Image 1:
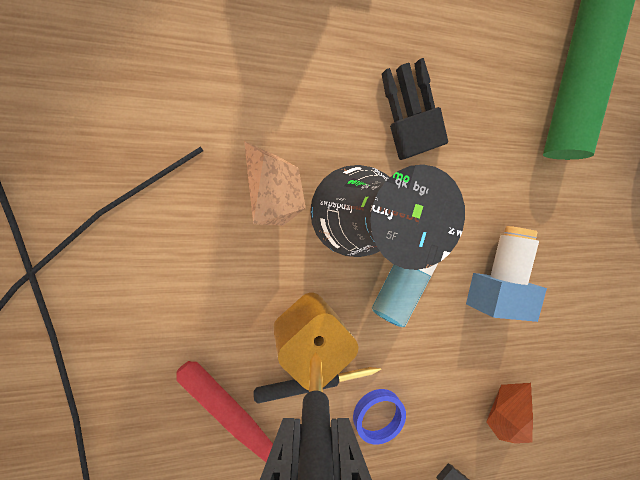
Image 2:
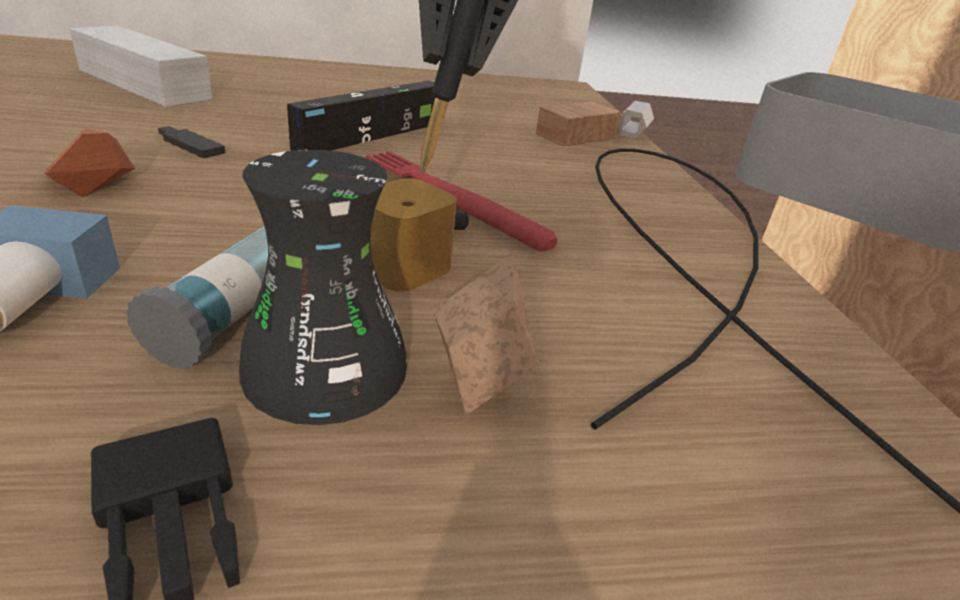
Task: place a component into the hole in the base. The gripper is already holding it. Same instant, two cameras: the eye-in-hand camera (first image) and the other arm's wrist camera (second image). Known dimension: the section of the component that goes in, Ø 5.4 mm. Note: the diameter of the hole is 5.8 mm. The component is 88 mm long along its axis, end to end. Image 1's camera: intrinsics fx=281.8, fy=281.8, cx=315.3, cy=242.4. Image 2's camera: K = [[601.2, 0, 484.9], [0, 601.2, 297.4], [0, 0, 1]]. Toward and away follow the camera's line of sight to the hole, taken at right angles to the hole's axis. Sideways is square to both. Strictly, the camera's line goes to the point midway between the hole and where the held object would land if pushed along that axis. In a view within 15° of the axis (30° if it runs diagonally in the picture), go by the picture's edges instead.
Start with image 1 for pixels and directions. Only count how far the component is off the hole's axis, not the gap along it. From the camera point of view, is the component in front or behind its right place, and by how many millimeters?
In front, 4.4 mm
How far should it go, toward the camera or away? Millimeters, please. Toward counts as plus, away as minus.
-4.4 mm
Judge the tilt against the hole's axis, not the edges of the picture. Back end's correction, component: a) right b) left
a
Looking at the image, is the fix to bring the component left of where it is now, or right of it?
The fix is to bring it right.
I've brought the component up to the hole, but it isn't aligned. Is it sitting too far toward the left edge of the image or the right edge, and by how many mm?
The left edge, 3.9 mm
